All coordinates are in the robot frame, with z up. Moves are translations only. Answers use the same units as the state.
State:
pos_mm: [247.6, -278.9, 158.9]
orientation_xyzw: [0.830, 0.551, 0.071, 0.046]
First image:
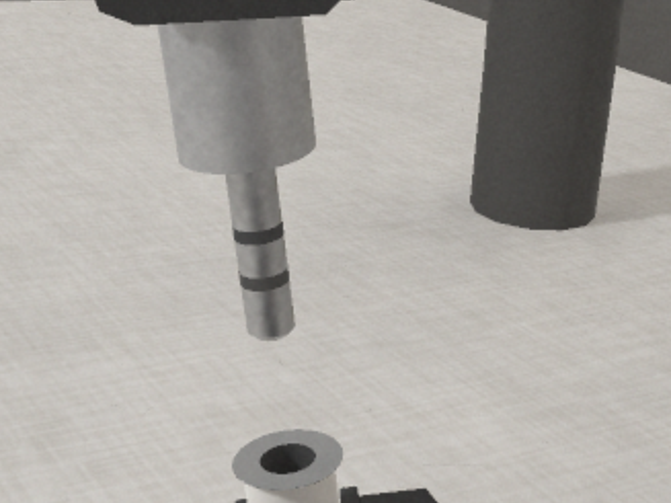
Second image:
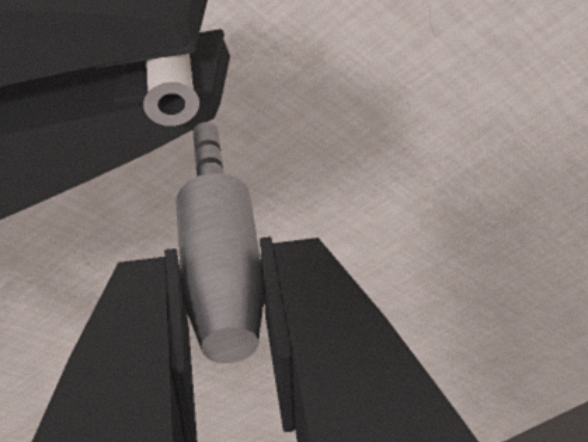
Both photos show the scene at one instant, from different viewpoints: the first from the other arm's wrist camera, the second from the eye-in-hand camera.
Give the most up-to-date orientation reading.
[0.830, 0.551, 0.071, 0.046]
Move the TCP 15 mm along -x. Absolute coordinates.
[232.6, -278.9, 158.9]
